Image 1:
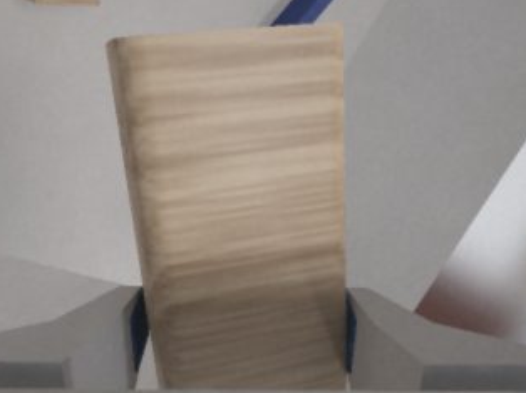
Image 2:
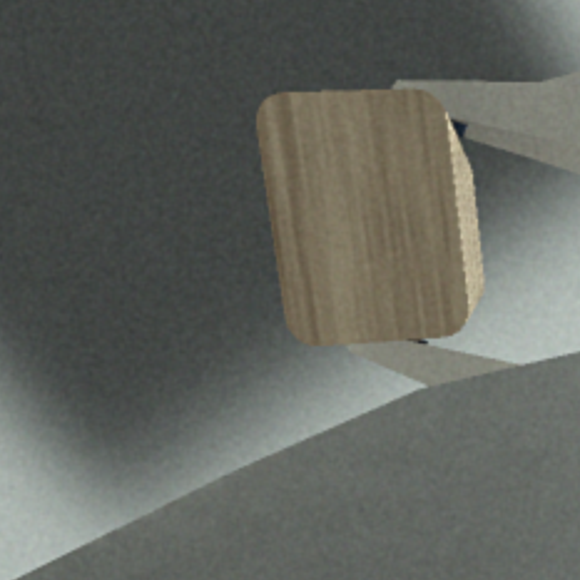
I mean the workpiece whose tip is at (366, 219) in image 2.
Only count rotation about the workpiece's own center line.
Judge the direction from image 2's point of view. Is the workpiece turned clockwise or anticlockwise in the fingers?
Anticlockwise
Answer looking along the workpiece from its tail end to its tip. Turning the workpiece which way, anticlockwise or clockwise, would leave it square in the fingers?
Anticlockwise
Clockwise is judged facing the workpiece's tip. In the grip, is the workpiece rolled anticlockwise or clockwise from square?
Anticlockwise
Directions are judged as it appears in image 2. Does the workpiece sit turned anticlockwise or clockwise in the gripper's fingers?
Anticlockwise
